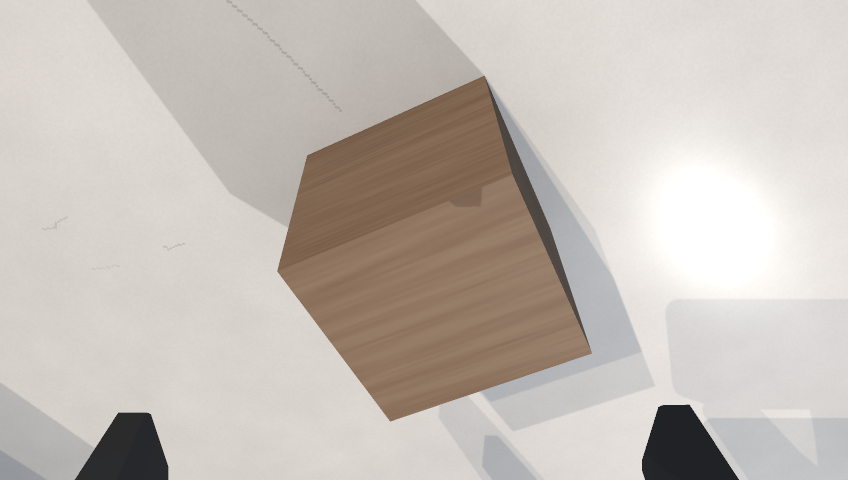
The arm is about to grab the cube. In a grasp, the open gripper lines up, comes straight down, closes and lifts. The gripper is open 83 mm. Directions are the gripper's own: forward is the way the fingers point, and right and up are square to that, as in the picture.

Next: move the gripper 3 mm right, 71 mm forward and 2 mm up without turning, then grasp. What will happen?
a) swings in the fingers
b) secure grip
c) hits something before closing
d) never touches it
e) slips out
b

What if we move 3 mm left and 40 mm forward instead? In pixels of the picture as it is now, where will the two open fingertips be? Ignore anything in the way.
(200, 291) and (579, 287)

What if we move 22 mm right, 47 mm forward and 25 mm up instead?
(310, 174) and (708, 172)

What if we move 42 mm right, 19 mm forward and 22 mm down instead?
(407, 432) and (793, 426)
